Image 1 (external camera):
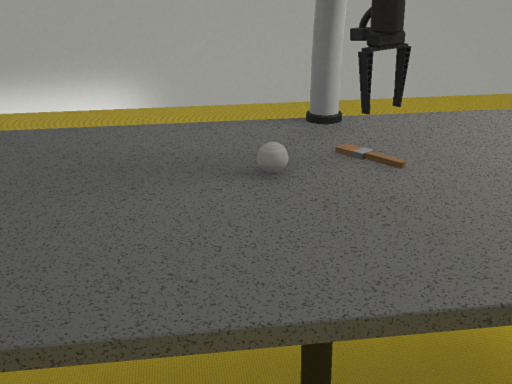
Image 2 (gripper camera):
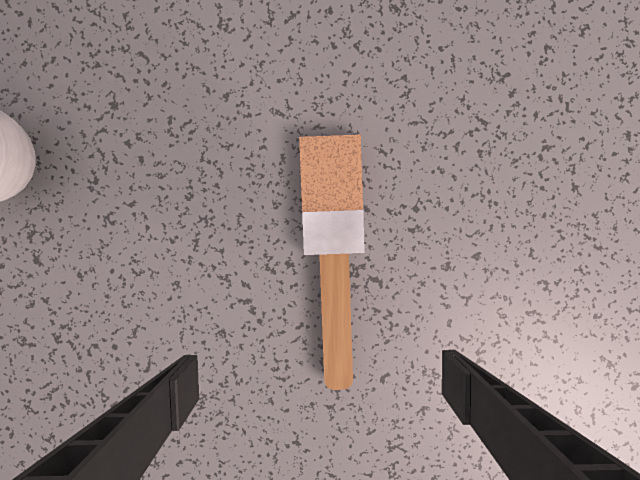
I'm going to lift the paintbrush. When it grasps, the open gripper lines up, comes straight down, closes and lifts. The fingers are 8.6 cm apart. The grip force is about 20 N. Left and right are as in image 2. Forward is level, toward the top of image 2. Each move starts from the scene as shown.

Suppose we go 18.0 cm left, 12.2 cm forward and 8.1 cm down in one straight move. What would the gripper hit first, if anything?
The ball

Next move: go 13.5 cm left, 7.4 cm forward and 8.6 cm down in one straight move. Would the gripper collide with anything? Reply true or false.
true

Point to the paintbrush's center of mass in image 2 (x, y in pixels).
[333, 247]
